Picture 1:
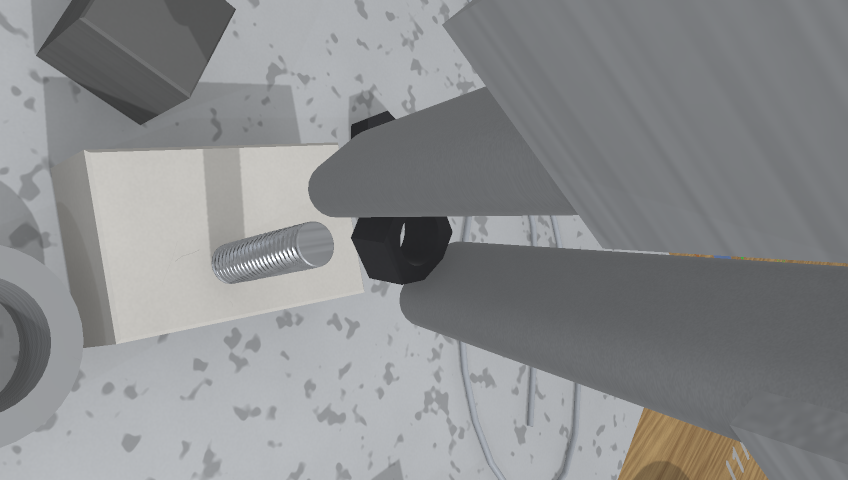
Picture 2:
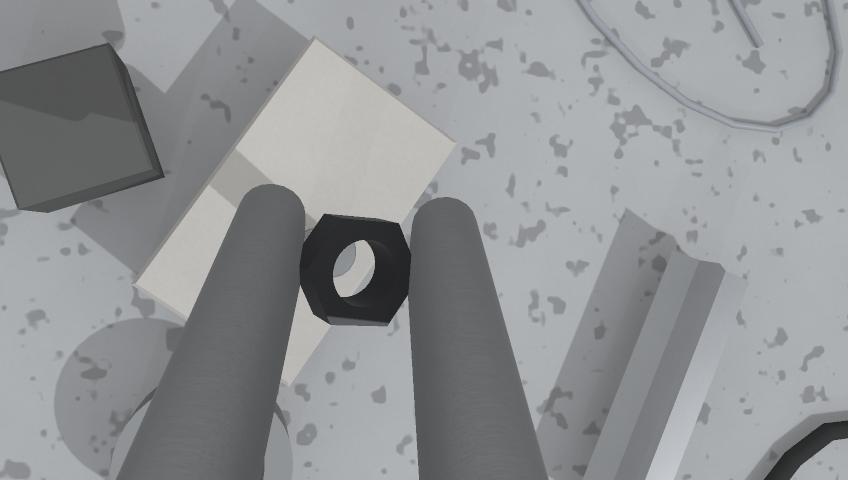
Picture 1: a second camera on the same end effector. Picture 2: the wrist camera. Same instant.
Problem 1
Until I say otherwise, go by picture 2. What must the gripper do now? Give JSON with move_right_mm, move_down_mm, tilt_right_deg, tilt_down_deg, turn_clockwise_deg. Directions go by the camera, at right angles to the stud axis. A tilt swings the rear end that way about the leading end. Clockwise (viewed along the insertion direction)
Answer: {"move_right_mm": 0.1, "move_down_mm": -1.7, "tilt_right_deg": -14, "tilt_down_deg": -6, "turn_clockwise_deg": 0}
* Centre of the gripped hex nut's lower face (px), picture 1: x=385, y=232
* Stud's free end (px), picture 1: x=316, y=243
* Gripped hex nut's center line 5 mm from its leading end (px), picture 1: x=405, y=235
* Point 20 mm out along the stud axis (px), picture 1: x=379, y=229
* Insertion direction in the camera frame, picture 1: [-0.70, 0.15, 0.70]
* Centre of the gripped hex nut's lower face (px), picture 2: x=345, y=265
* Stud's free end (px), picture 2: x=331, y=251
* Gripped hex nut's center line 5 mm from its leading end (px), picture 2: x=356, y=270
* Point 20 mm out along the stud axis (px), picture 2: x=343, y=254
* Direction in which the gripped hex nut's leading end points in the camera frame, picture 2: [-0.45, -0.11, 0.89]
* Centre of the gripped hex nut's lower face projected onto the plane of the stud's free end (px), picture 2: x=330, y=260
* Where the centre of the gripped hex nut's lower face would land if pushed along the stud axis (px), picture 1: x=311, y=248
